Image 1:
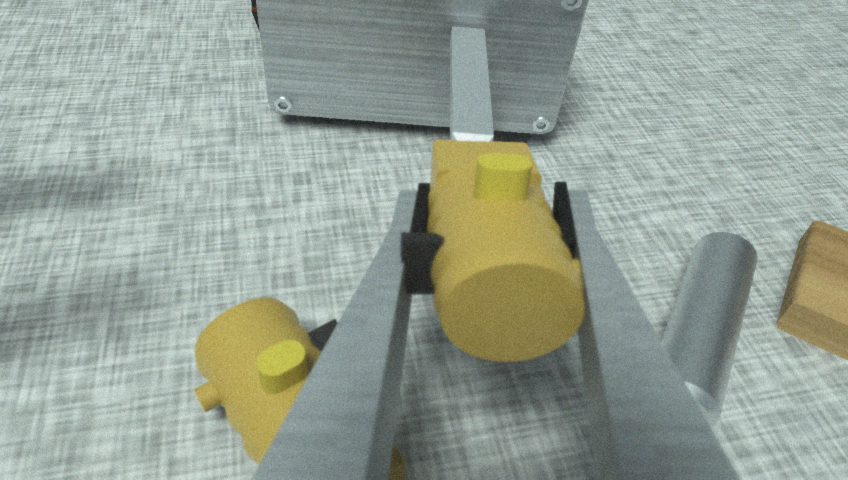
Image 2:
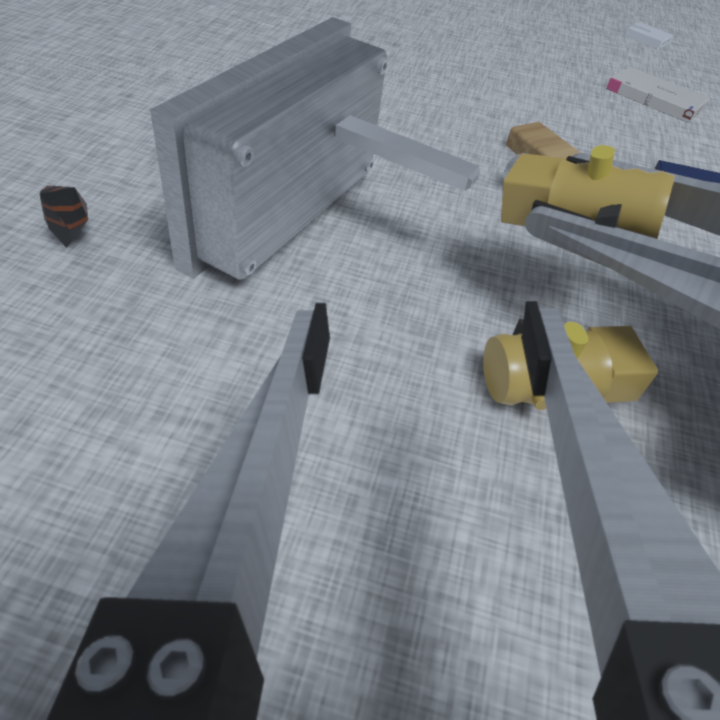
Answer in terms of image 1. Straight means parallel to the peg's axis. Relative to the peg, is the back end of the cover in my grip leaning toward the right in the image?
Yes

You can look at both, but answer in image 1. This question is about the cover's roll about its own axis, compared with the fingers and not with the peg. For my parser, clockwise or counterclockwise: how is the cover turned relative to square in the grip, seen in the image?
clockwise

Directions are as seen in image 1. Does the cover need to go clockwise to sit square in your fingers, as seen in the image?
No

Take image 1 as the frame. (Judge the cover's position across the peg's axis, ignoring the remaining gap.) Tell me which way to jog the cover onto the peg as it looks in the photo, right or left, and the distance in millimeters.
Left, 0.9 millimeters

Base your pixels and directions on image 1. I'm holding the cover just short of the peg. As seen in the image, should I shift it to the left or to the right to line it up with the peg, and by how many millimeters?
To the left, 0.9 mm

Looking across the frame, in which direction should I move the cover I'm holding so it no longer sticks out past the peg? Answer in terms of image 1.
To the left.

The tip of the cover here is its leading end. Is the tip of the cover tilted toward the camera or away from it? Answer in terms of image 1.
away

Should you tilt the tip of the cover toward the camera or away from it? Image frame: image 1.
toward

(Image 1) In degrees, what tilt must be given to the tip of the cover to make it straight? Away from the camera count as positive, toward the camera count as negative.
-13°

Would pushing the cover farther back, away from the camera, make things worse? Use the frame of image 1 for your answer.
No
